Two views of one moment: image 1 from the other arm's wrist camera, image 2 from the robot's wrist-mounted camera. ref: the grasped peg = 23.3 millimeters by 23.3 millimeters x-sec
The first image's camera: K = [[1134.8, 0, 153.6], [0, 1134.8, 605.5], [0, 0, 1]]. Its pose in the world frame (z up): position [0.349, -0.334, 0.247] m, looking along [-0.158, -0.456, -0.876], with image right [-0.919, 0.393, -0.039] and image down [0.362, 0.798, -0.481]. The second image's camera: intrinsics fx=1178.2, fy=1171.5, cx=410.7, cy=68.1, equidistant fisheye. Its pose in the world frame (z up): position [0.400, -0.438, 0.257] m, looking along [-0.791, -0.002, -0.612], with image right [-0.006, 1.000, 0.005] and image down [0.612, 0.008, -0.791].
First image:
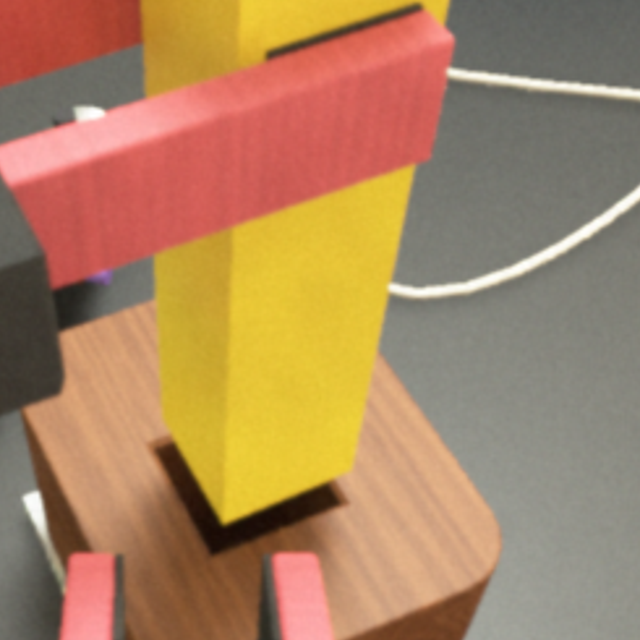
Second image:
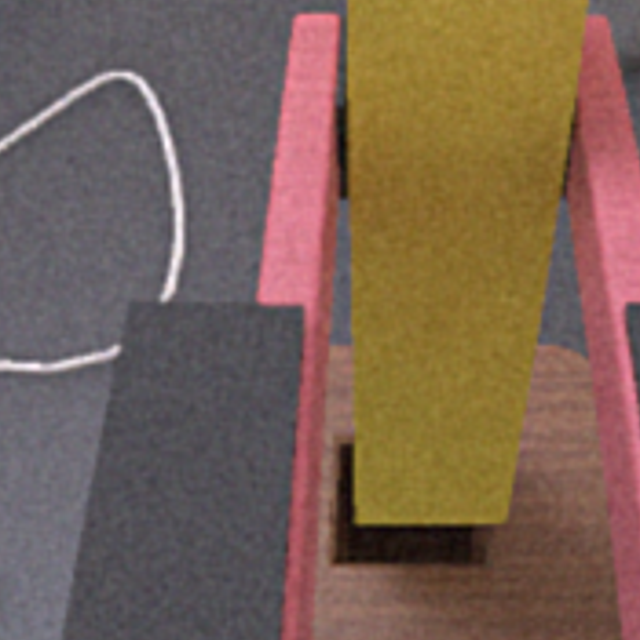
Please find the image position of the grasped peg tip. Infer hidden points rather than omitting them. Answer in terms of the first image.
[254, 447]

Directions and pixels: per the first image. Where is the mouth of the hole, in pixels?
[245, 473]

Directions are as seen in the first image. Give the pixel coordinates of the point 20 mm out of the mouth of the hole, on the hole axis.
[249, 400]

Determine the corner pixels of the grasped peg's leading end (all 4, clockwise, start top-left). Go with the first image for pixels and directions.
[170, 424], [281, 380], [341, 471], [226, 519]

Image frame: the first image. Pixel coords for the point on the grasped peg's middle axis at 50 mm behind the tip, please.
[271, 217]

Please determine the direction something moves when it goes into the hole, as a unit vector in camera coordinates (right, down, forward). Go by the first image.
[0.04, 0.48, 0.88]

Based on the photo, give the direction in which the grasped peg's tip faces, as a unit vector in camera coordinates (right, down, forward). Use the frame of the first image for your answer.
[0.04, 0.46, 0.89]

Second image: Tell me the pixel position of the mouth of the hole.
[409, 500]

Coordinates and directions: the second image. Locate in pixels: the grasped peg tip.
[428, 466]

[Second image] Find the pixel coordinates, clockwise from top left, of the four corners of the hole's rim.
[338, 439], [481, 440], [486, 563], [333, 562]

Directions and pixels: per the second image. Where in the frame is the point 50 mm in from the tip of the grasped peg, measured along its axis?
[442, 261]

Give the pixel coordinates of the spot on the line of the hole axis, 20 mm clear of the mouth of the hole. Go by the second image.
[410, 435]

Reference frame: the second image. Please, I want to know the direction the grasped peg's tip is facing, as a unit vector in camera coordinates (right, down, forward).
[-0.02, 0.79, 0.62]

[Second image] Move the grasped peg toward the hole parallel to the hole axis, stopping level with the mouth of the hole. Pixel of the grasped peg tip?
[427, 500]

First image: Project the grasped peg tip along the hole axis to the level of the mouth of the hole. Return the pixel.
[252, 486]

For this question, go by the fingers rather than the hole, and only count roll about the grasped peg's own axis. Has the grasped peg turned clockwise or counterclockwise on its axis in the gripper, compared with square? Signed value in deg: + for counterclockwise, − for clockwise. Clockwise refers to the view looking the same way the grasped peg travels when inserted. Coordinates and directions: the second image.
1.1

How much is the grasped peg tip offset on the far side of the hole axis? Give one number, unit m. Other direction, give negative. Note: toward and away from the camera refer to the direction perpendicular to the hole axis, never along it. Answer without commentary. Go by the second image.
-0.0001

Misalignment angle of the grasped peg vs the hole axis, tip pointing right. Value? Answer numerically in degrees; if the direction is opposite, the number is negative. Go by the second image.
-1.1

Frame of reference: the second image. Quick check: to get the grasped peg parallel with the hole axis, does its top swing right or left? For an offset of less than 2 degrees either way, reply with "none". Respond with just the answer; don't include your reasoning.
none

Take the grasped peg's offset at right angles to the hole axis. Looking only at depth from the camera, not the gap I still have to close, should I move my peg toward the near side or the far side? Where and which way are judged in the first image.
Toward the far side.

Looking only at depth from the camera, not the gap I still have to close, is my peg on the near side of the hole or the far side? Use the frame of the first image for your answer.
It's on the near side.
